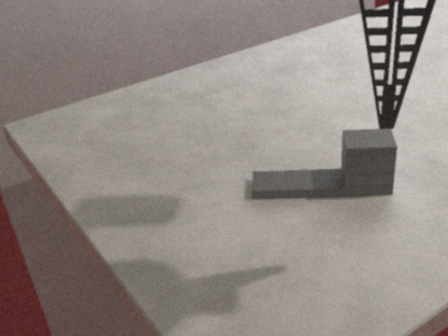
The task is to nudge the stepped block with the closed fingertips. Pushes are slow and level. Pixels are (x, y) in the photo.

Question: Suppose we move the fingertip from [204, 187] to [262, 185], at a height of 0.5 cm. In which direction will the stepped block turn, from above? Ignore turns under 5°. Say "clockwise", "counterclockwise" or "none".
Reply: none
